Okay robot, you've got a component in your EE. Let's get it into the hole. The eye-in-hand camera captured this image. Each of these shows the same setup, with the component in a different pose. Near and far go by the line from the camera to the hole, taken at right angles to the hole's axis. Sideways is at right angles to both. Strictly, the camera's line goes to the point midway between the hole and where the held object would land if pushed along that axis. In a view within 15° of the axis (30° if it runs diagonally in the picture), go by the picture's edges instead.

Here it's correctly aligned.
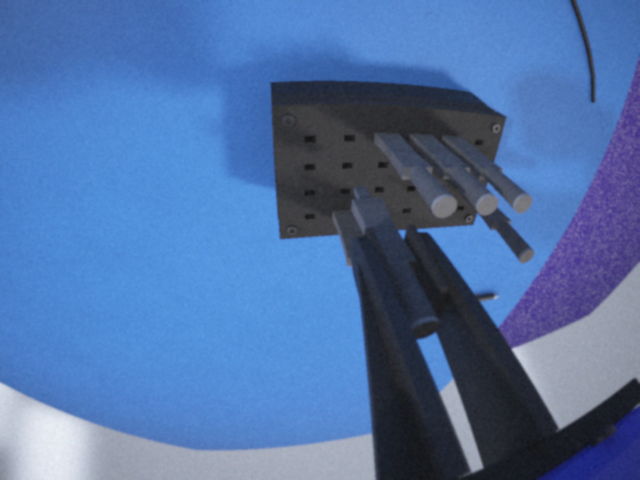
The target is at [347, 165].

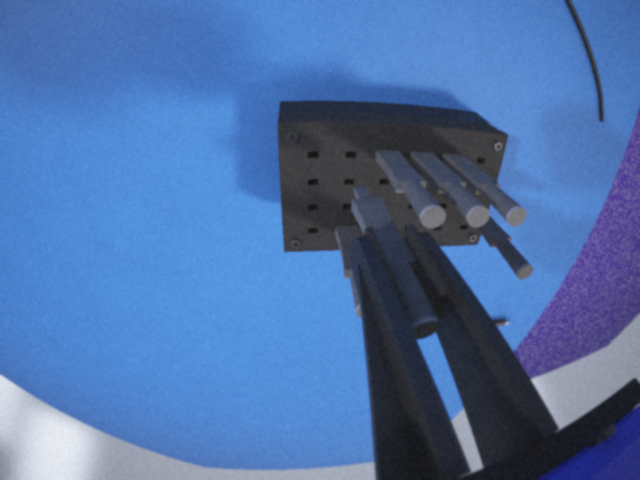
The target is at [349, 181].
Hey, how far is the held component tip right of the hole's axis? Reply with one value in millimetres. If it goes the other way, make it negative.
2.4
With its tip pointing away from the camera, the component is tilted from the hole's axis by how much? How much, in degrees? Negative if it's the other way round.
-6.0
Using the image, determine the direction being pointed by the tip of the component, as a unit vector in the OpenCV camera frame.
[-0.15, -0.63, 0.76]
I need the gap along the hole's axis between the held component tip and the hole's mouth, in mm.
19.3

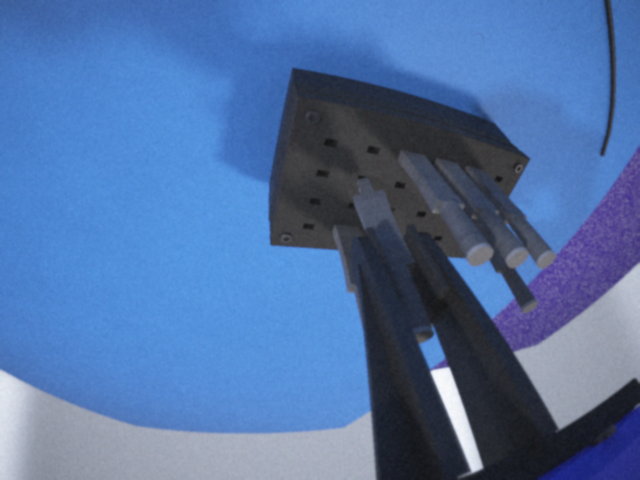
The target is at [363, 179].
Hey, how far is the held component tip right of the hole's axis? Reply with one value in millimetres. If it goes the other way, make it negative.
-0.4
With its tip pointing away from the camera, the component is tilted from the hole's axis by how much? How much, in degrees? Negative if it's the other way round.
-2.7
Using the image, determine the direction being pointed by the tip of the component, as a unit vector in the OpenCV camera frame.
[-0.12, -0.71, 0.69]
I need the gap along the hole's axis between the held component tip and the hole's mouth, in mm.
3.6

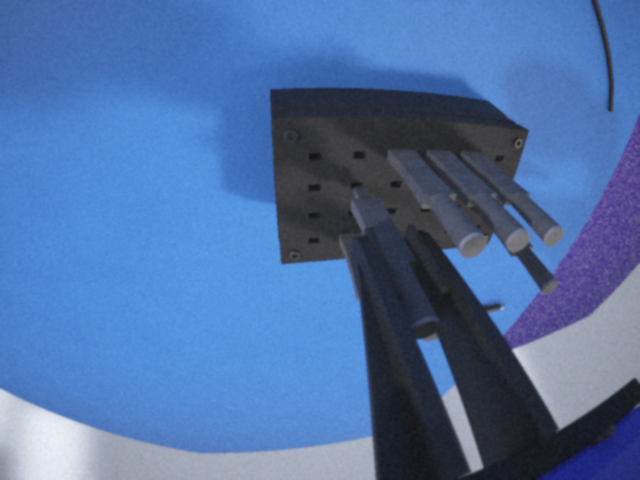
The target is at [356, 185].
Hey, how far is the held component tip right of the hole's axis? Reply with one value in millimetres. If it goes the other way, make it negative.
0.1
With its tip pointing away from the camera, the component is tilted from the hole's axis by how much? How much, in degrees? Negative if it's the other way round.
-0.1
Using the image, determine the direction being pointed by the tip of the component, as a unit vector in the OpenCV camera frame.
[-0.15, -0.63, 0.76]
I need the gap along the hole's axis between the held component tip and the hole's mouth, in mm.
2.5

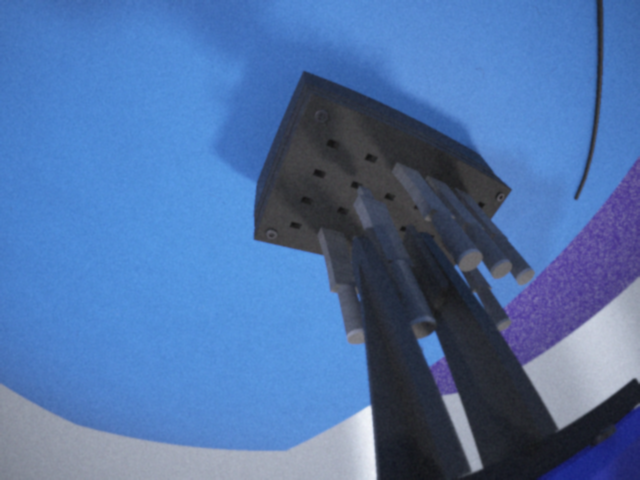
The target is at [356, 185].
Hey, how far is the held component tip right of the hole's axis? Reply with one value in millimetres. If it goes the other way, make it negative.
1.3
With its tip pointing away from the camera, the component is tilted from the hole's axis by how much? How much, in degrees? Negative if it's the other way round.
1.5
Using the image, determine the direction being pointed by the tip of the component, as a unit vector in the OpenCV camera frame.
[-0.11, -0.62, 0.77]
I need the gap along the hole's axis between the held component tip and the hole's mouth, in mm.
5.8

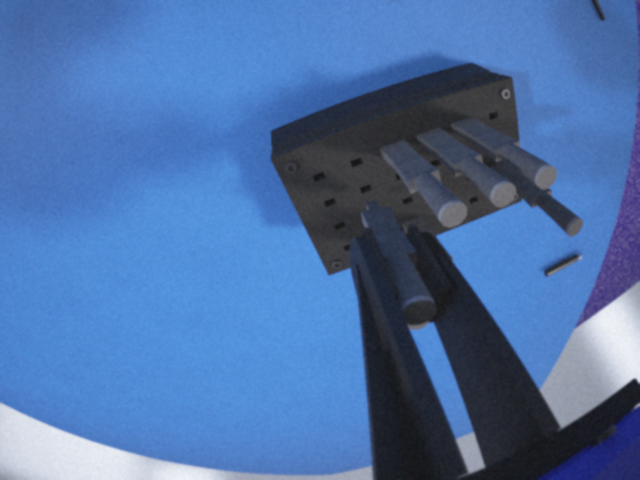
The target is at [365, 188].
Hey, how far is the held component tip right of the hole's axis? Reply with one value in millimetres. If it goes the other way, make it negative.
-0.7
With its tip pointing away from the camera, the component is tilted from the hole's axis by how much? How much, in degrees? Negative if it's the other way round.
8.0
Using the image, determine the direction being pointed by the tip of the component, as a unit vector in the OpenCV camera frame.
[-0.02, -0.46, 0.89]
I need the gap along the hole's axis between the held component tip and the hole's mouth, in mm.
10.4

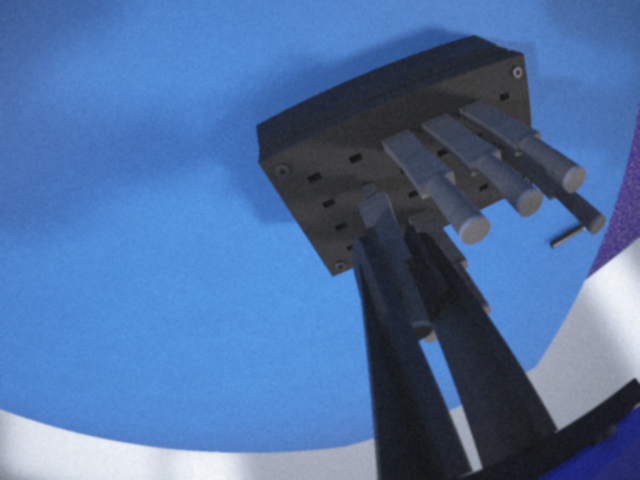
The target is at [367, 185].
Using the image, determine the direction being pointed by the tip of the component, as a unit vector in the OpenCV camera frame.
[-0.07, -0.66, 0.75]
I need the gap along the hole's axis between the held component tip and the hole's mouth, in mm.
0.3

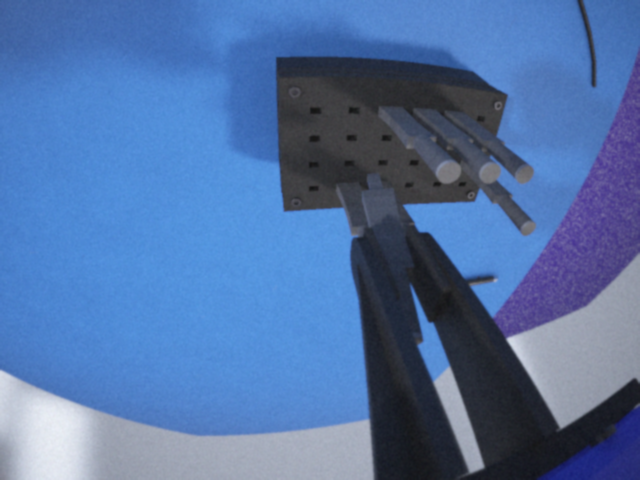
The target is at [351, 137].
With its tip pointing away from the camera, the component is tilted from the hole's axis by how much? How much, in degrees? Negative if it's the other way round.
-3.5
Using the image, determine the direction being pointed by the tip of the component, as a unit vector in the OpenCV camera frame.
[-0.03, -0.76, 0.64]
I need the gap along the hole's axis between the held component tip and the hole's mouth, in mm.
25.2
